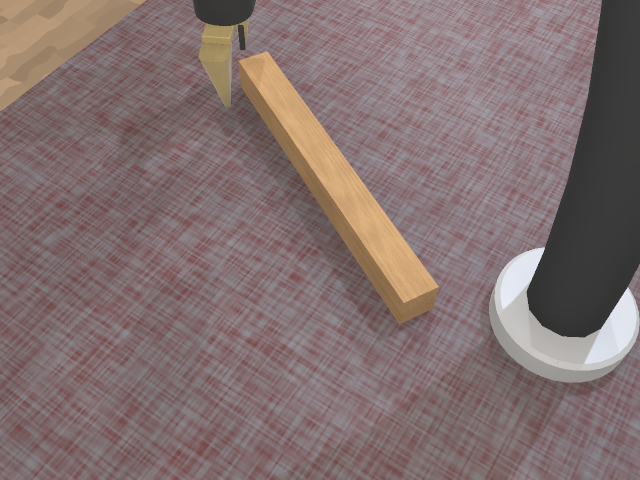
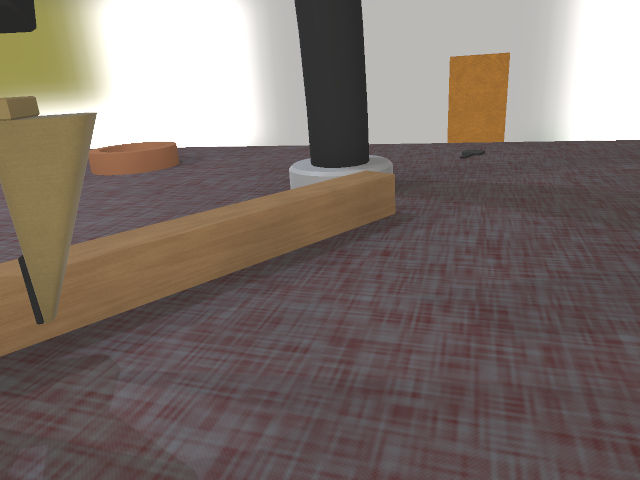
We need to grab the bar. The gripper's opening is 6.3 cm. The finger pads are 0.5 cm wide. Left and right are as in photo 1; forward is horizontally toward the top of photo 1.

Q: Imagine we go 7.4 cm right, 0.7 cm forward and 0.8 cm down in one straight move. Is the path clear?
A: No.
